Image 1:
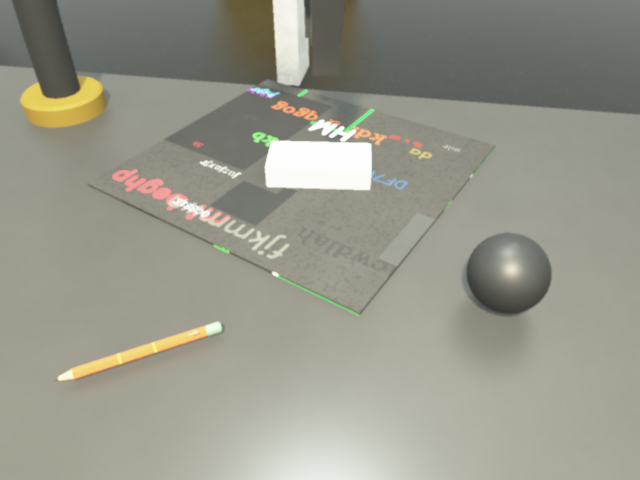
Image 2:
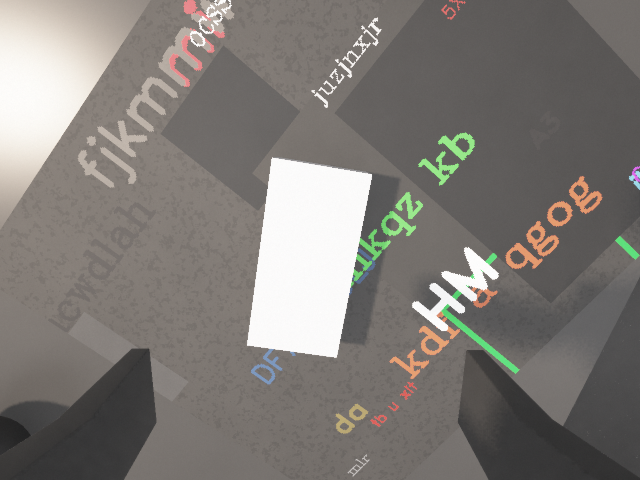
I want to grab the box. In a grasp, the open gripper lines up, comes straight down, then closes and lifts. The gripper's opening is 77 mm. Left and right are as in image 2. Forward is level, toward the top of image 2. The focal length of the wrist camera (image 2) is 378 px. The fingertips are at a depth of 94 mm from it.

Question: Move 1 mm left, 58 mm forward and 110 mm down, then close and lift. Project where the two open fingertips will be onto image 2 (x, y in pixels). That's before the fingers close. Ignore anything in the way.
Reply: [230, 145] and [385, 148]

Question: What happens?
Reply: It slips out as the fingers close.
